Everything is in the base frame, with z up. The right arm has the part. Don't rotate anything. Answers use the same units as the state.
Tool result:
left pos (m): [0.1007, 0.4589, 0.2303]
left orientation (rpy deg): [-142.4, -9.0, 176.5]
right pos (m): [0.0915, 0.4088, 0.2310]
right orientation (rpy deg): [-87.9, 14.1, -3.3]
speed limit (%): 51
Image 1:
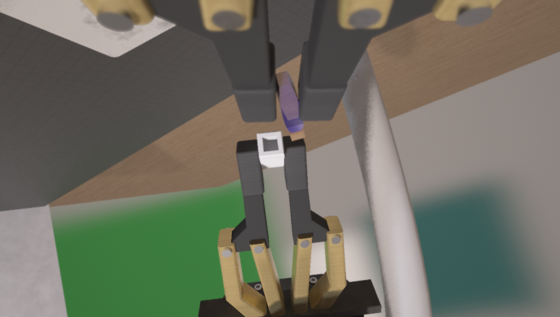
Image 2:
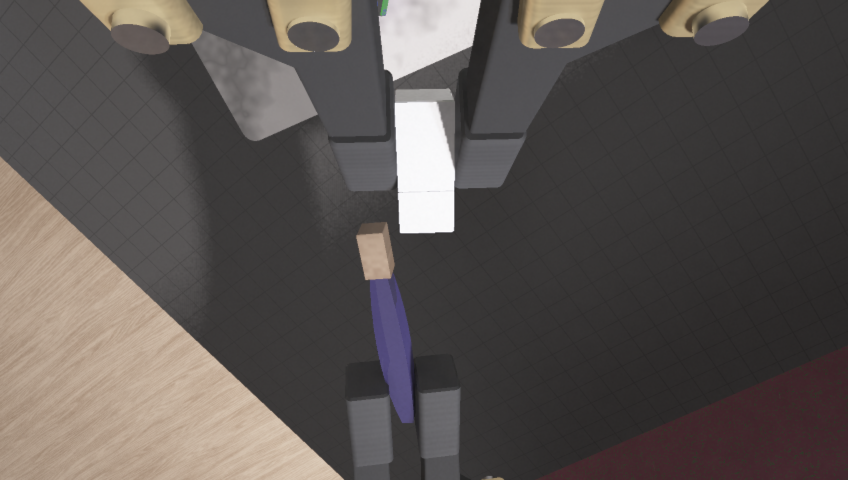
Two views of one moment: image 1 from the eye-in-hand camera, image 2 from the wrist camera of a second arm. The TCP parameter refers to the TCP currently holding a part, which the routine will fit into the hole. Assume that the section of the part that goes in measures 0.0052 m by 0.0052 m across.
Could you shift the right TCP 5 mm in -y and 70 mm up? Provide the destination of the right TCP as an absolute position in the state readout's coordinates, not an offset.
[0.0915, 0.4038, 0.3010]
